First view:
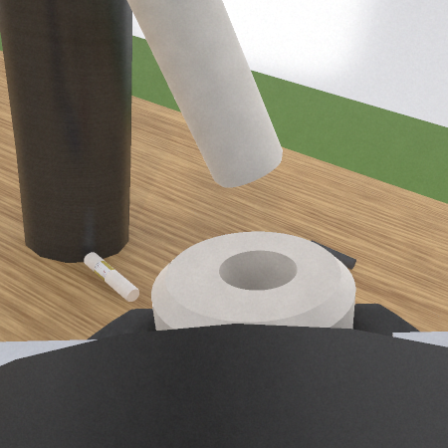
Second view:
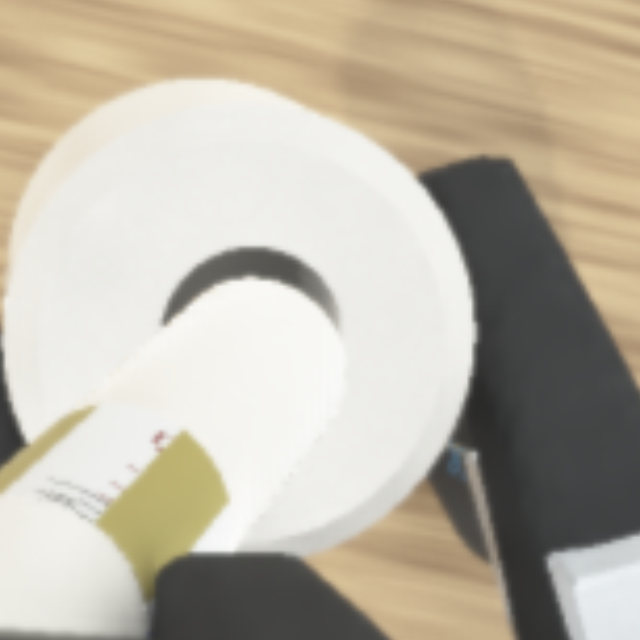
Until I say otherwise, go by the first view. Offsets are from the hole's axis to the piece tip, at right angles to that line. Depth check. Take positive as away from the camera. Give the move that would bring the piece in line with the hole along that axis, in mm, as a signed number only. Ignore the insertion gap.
-1.4
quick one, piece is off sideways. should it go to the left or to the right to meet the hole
to the right
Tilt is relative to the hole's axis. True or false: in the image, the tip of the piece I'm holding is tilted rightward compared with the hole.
True
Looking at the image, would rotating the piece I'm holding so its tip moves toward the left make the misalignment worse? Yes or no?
No
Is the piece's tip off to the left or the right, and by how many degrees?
The right, 21°
